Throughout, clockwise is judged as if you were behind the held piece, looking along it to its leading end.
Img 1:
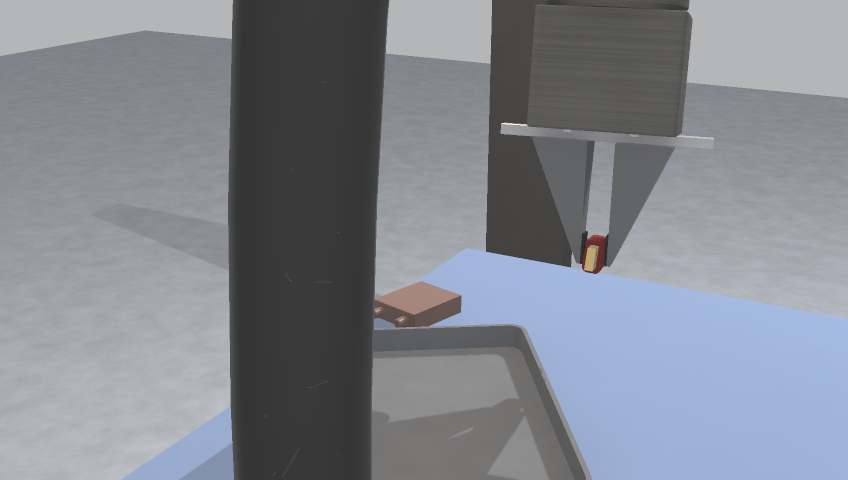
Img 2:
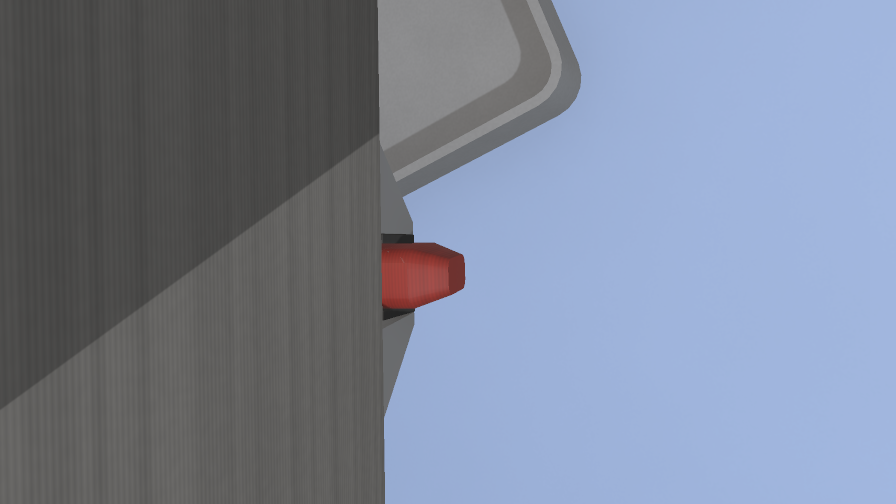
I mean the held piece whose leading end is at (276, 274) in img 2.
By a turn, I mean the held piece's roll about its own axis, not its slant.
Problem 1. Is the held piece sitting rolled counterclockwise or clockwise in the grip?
counterclockwise
